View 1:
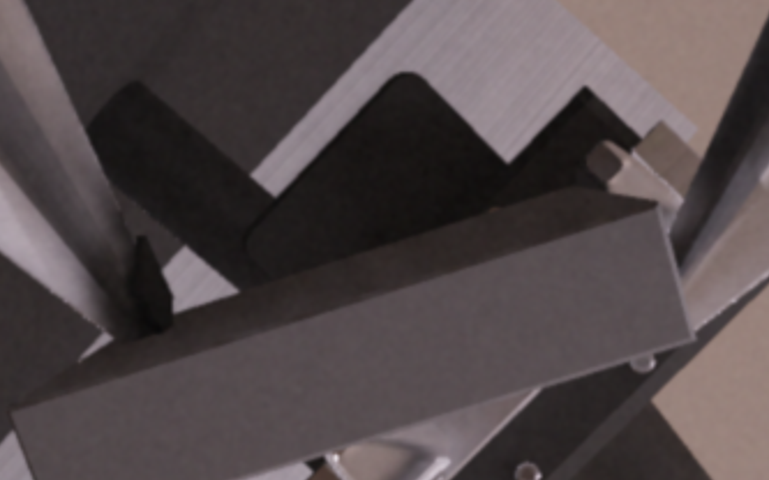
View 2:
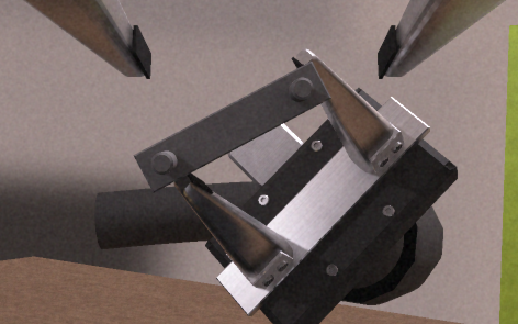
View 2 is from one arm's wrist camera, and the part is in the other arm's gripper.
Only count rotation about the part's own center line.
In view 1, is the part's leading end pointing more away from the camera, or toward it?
Away
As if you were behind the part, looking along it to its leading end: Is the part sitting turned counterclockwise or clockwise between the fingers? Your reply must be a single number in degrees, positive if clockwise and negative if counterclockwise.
-18
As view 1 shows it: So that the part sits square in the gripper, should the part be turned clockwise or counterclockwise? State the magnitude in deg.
18 degrees clockwise
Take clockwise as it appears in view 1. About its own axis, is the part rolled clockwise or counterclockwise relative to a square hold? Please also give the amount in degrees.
18 degrees counterclockwise
